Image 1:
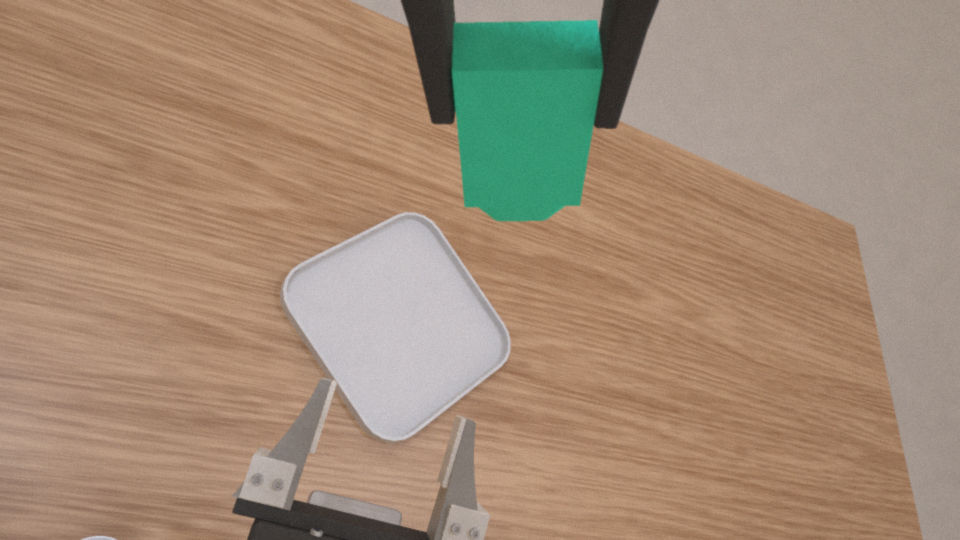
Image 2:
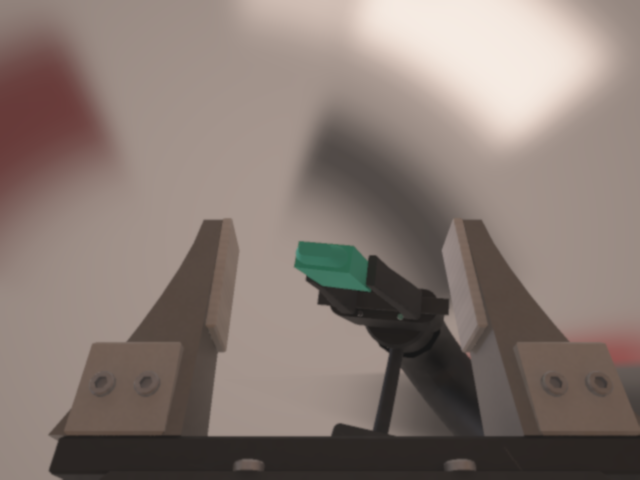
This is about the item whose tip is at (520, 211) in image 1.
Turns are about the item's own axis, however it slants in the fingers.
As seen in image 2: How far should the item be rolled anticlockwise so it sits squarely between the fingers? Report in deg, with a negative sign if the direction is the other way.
3
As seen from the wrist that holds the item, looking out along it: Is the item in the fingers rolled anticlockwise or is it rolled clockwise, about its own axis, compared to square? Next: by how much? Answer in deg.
3 deg anticlockwise
